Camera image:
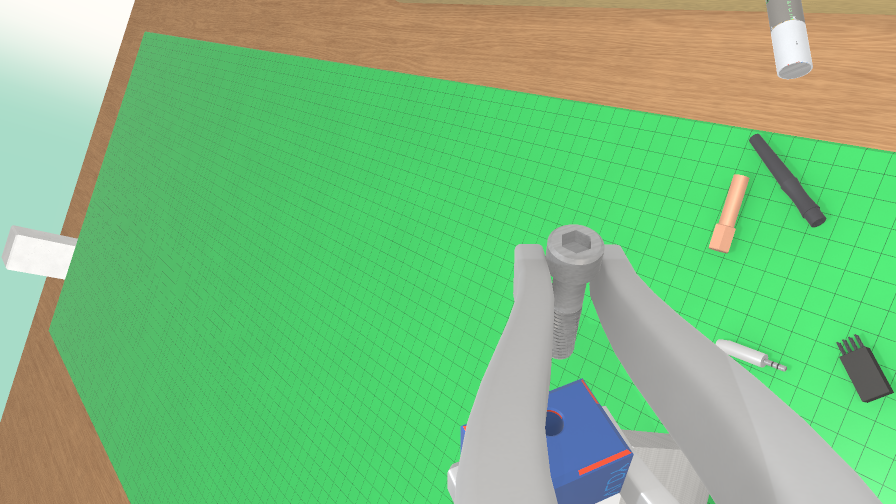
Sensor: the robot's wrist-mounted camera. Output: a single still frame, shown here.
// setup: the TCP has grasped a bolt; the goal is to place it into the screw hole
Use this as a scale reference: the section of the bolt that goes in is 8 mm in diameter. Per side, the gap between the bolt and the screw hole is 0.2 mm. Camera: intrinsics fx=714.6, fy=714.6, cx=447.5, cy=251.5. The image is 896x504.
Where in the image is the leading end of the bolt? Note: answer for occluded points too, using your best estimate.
(558, 347)
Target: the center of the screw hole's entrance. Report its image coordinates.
(549, 421)
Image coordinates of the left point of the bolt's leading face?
(543, 344)
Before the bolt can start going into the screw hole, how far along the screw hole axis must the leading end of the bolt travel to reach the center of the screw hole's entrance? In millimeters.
29.1 mm
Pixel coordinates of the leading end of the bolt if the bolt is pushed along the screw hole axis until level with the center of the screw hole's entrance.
(548, 408)
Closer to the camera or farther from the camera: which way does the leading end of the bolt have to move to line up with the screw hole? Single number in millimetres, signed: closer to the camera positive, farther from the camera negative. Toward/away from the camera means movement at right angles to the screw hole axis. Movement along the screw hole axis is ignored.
4.3
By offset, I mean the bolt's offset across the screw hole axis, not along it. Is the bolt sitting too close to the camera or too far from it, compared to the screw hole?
Too far
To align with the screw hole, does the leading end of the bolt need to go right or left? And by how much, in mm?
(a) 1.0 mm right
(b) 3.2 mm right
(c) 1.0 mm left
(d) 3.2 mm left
a
